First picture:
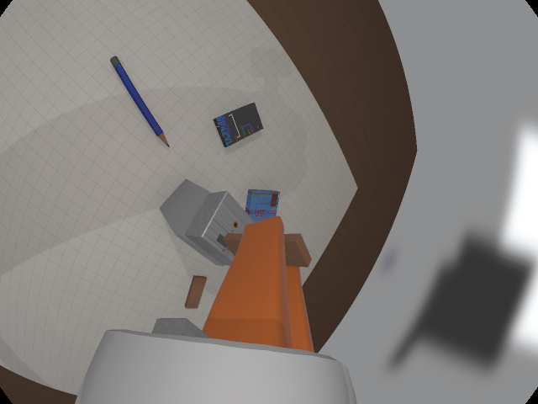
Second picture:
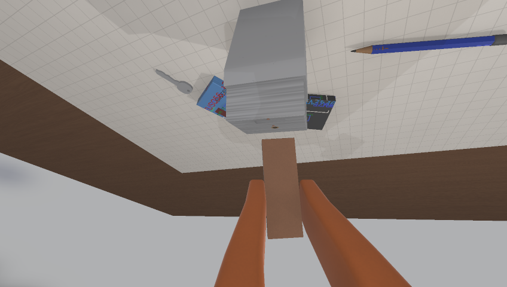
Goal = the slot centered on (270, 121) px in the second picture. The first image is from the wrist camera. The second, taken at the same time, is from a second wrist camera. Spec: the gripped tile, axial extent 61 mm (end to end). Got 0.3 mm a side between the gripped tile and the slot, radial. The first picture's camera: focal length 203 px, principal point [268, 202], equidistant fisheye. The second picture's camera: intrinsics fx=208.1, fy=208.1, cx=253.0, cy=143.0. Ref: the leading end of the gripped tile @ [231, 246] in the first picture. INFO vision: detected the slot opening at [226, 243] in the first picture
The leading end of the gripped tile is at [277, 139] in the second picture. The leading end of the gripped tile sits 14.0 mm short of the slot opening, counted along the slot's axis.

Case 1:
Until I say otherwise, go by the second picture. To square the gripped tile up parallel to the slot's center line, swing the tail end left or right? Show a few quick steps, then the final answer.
Tip at [277, 139]
50 mm back along its center line: [283, 218]
If it were straight, that would be at [279, 218]
The difference has a component of 4.2 px right
At about 1.63 px/mm, that's 4.2 / 1.63 = 2.6 mm
Its tail end leans asin(2.6 / 50) = 3° that way, so its tip points left
Final answer: Left
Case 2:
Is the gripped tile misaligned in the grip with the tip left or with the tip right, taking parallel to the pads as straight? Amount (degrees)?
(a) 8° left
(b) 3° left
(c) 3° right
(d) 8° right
b
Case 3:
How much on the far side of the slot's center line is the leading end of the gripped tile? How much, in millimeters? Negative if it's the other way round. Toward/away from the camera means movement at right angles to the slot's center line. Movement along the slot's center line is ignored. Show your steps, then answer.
The second picture: tip at [277, 139], slot at [270, 121]
The first picture: tip at [231, 246], slot at [226, 243]
Let g be the gap along the axis, d the offset away from the second picture's camera, and s the offset to the right in the second picture
s ≈ 4.9 mm
In the second picture it looks 12.0 mm out along the axis: 0.96 g + 0.27 d = 12.0
In the first picture it looks 1.6 mm across the axis (down is positive): -0.8 d - 0.59 s = 1.6
Solving: g = 14.1 mm, d = -5.6 mm
Final answer: -5.6
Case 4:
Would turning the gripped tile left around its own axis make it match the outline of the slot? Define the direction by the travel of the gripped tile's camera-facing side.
Yes
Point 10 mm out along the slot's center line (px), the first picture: [235, 244]
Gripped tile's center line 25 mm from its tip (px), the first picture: [257, 248]
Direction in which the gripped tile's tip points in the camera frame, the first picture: [-0.79, 0.09, 0.60]
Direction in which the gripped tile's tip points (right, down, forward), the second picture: [-0.05, -0.98, 0.18]
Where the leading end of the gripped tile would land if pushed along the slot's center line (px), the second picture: [277, 118]
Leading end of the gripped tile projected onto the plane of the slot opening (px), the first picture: [219, 245]
